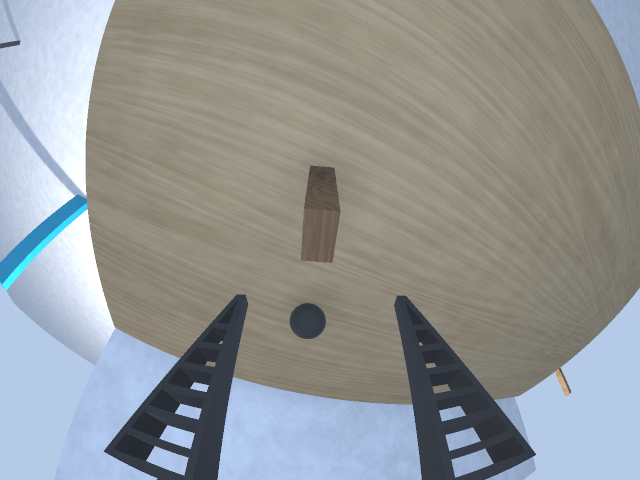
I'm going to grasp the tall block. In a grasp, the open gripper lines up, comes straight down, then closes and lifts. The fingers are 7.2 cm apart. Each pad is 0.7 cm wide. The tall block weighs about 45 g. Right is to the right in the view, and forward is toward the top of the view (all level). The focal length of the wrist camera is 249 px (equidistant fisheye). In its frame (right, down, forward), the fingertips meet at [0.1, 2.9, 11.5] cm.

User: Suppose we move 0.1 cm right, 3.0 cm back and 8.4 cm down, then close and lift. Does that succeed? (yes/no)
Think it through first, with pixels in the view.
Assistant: Open fingertips: [278, 246] and [366, 247]
Their height above the table: 5.5 cm
Way in: clear.
Between the pads: nothing. They close 0.5 cm to the side of it.
Answer: no

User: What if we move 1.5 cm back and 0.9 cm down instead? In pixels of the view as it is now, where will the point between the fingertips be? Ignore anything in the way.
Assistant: [321, 307]

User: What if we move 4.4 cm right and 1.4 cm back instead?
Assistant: [403, 317]
